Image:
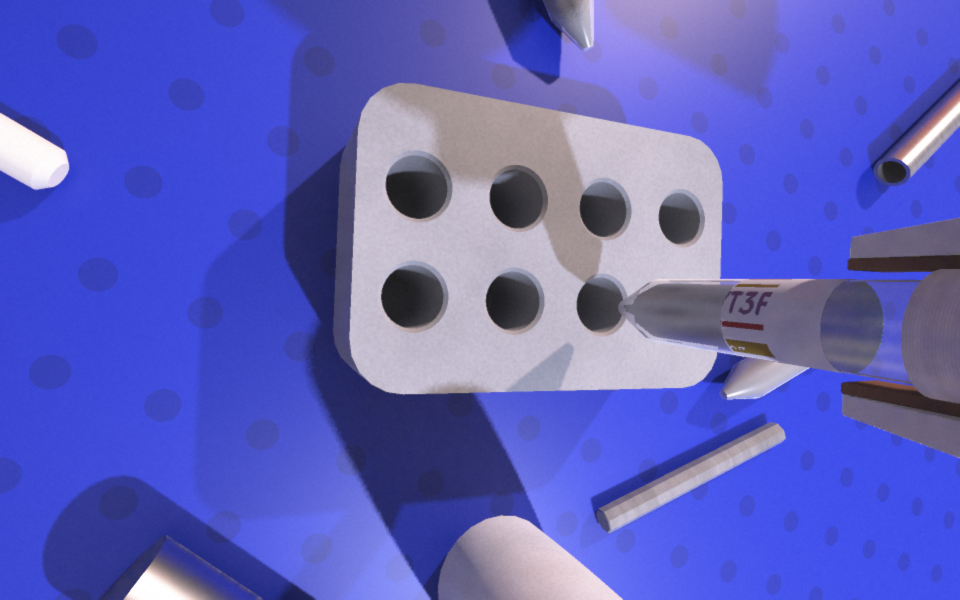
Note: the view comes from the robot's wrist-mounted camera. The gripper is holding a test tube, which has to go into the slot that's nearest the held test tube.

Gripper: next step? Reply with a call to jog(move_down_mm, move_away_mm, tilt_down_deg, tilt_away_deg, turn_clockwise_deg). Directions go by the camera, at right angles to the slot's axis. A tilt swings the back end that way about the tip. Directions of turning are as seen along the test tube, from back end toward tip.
jog(-0.5, 0.7, -3, -1, 0)

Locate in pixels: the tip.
x=624, y=307

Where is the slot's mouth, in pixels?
x=602, y=305

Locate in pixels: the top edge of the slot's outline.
x=602, y=277

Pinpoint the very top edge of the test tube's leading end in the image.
x=624, y=300

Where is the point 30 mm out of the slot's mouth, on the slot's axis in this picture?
x=691, y=305

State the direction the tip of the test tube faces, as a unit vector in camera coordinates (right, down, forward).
[-0.37, -0.04, 0.93]

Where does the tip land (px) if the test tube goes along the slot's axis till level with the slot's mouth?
x=600, y=307

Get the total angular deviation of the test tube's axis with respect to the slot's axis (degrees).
3
